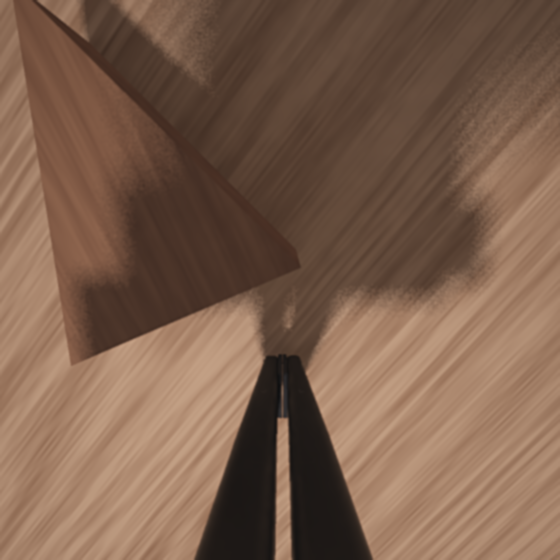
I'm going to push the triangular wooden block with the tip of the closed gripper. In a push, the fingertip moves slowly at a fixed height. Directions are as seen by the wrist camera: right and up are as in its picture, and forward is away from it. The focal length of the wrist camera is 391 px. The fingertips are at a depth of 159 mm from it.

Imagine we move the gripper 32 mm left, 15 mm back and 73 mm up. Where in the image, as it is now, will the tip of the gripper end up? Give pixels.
(196, 185)

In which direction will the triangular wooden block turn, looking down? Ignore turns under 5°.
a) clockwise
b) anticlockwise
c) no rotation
b

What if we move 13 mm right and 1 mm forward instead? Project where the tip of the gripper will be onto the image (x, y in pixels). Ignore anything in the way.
(313, 373)

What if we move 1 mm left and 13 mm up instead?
(279, 343)

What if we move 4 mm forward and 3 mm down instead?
(282, 379)

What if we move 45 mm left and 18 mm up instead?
(172, 328)
